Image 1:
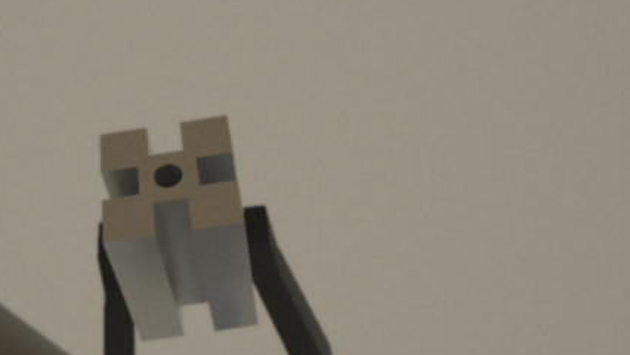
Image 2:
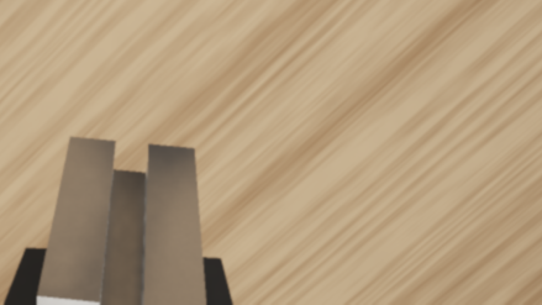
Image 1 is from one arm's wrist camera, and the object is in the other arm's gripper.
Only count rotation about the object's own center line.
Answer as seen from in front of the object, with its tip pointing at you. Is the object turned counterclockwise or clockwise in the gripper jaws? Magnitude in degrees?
Counterclockwise, 3°

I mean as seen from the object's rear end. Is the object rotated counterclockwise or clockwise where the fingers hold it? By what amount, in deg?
Clockwise, 3°
